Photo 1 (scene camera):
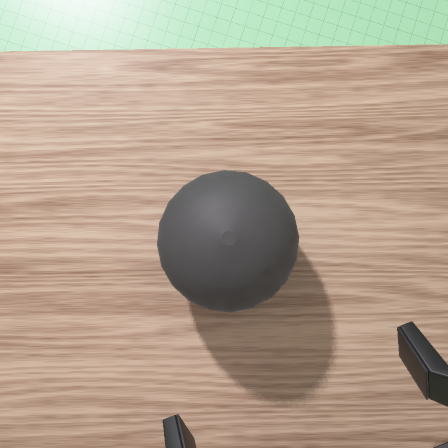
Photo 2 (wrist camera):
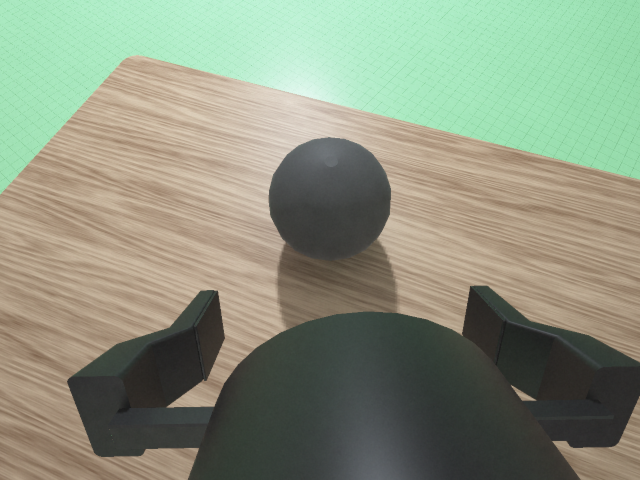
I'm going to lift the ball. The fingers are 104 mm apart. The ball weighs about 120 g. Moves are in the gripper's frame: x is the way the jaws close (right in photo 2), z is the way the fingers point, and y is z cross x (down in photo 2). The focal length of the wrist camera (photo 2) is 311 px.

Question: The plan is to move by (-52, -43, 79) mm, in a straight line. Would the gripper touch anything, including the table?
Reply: Yes

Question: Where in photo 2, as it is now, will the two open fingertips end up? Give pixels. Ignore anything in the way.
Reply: (166, 183) and (334, 180)

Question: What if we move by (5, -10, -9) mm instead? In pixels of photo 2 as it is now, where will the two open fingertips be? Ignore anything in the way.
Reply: (223, 305) and (492, 300)

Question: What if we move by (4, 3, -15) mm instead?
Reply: (222, 344) and (493, 339)
